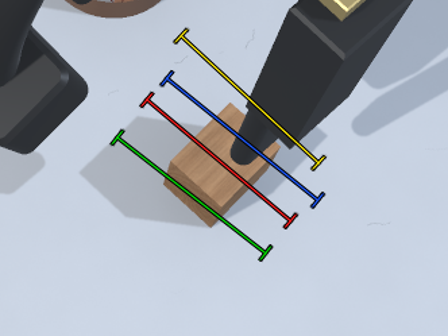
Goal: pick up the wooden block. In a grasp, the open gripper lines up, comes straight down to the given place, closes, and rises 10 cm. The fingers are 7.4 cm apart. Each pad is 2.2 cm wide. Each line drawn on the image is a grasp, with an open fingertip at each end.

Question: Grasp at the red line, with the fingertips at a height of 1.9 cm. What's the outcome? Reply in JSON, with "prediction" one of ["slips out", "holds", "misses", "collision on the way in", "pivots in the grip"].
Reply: {"prediction": "holds"}
